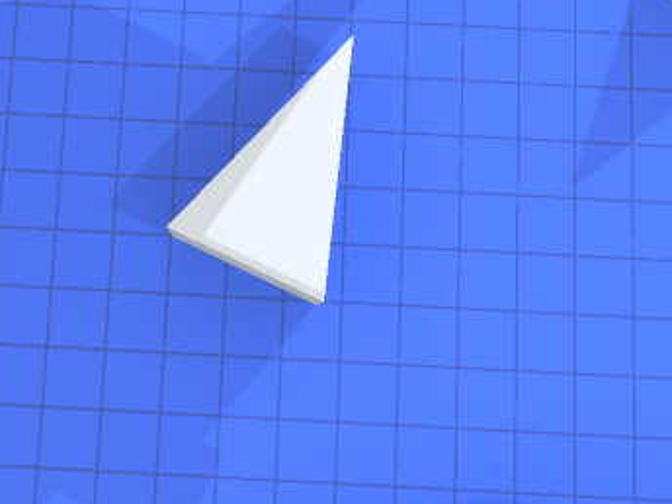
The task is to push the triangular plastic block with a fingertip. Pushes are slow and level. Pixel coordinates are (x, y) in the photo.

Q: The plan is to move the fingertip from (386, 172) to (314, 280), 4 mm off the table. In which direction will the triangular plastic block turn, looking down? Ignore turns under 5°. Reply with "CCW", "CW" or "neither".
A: CW
